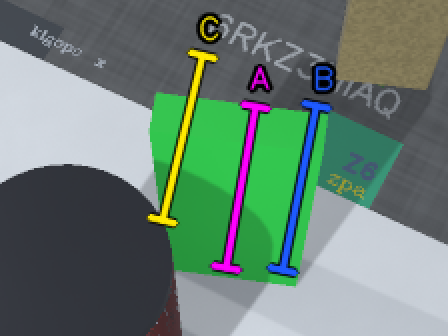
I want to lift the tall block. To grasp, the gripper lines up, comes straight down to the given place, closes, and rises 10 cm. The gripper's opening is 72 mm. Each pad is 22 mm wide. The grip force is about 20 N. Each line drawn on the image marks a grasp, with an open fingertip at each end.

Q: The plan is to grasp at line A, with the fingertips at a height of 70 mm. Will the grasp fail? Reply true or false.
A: false
